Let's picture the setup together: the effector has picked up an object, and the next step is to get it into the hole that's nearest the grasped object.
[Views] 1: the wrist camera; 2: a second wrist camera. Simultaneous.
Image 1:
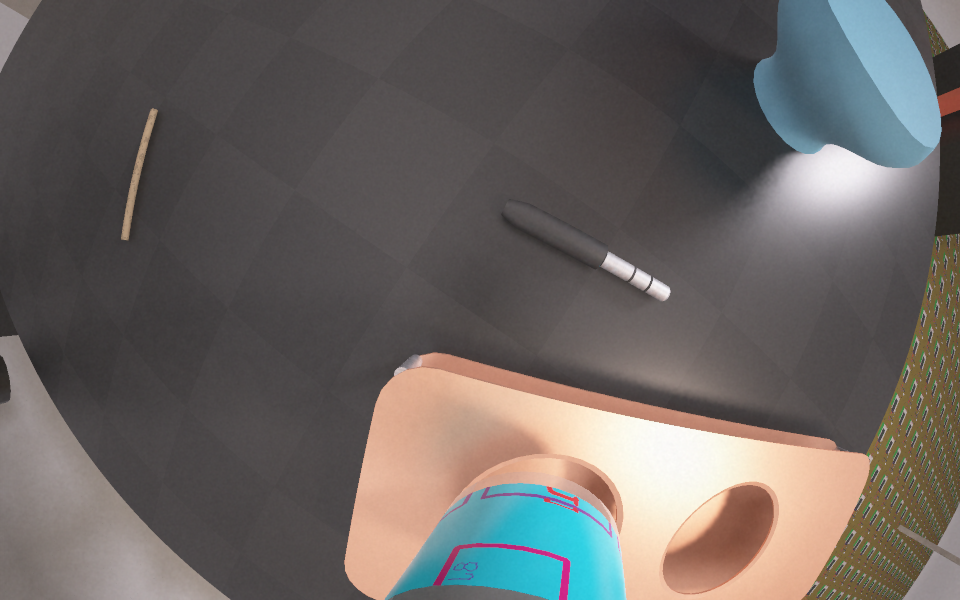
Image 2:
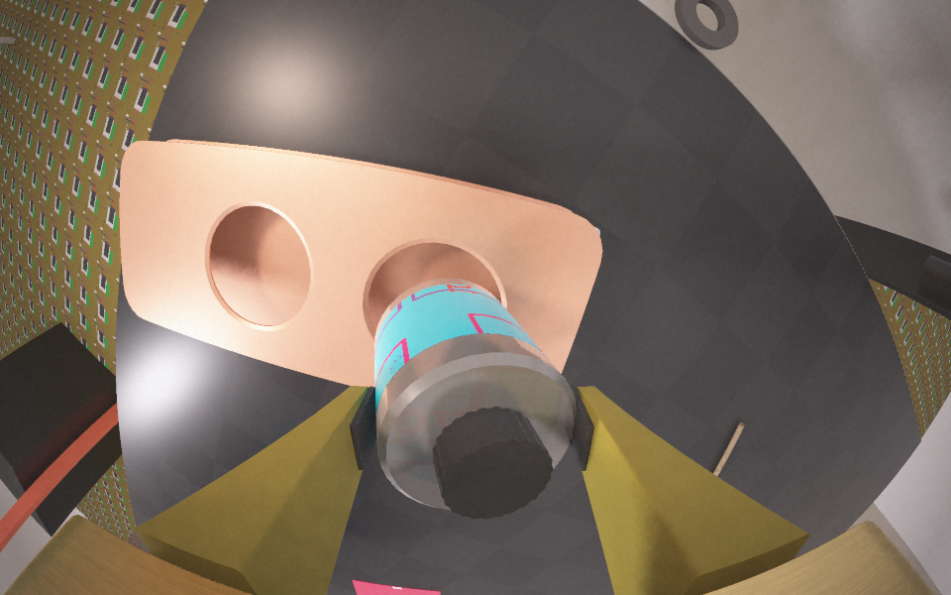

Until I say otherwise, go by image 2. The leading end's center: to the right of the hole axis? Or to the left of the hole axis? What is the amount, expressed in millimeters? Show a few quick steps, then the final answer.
Leading end at (443,342), hole at (433,310)
Gap along the axis ≈ 15.8 mm
Pushed straight in, it lands at (446,325)
Its miss has a component of 16.1 px to the right
Scale that way ≈ 2.43 px/mm
Offset = 16.1 / 2.43 = 6.6 mm
=> 6.6 mm right
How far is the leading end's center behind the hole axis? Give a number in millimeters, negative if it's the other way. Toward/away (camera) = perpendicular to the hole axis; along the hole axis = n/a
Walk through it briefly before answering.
Image 2: leading end at (443,342), hole at (433,310)
Image 1: leading end at (529,544), hole at (537,532)
Let g be the gap along the axis, d the offset away from image 2's camera, and s the offset to the right in image 2
s ≈ 6.6 mm
In image 2 it looks 10.6 mm out along the axis: 0.39 g + 0.92 d - 0.05 s = 10.6
In image 1 it looks 3.2 mm out along the axis: 0.6 g - 0.7 d - 0.39 s = 3.2
Solving: g = 15.7 mm, d = 5.2 mm
=> +5.2
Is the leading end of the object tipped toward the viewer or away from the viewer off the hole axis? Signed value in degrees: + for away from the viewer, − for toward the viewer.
+3
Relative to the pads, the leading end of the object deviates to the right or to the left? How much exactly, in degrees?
14° left
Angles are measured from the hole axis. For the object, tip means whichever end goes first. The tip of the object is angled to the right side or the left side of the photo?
It is angled to the left side.
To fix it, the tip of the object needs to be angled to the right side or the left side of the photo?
It needs to be angled to the right side.
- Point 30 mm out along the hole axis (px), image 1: (551,591)
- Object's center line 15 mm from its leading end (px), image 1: (520,576)
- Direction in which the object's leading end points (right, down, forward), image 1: [0.24, -0.01, 0.97]
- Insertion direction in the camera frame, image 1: [0.00, -0.02, 1.00]
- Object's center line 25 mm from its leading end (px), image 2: (456,377)
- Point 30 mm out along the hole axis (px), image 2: (424,344)
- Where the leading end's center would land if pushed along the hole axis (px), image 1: (523,516)
